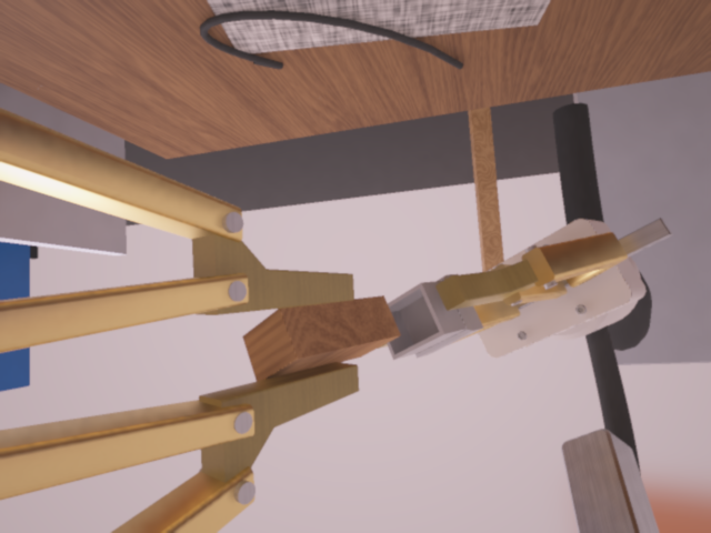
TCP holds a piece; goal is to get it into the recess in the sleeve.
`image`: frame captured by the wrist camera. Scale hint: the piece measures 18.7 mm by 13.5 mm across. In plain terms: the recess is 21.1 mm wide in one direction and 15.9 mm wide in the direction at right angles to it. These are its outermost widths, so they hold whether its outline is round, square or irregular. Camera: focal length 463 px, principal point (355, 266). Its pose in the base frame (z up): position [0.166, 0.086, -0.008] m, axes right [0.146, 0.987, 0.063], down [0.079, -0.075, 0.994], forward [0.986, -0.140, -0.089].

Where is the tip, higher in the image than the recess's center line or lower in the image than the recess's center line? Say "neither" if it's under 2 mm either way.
neither
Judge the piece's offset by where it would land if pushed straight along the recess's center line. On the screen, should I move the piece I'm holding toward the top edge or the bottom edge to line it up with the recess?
bottom
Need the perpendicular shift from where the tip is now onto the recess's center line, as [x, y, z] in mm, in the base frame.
[-0.6, 0.9, 0.5]
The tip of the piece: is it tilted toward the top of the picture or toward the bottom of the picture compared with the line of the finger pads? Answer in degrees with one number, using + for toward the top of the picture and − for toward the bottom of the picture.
1
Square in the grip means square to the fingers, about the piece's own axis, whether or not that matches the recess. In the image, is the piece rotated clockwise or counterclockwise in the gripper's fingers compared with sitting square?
counterclockwise
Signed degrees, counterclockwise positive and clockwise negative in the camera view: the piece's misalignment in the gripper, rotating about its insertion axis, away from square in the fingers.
25°
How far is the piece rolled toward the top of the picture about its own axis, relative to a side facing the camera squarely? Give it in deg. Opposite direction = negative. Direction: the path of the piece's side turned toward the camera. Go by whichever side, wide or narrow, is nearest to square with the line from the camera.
15
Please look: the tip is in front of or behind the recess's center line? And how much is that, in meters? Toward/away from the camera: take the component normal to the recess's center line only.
behind, 0.001 m
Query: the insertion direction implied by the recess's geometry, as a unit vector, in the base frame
[0.82, 0.57, -0.05]
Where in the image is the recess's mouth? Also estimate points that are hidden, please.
(406, 322)
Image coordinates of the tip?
(372, 327)
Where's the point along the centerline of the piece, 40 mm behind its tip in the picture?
(270, 346)
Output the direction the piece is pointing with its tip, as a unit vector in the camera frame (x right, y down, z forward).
[0.68, -0.03, 0.74]
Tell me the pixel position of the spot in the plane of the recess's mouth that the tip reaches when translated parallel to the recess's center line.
(404, 321)
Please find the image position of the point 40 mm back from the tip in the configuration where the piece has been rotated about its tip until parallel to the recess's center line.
(270, 346)
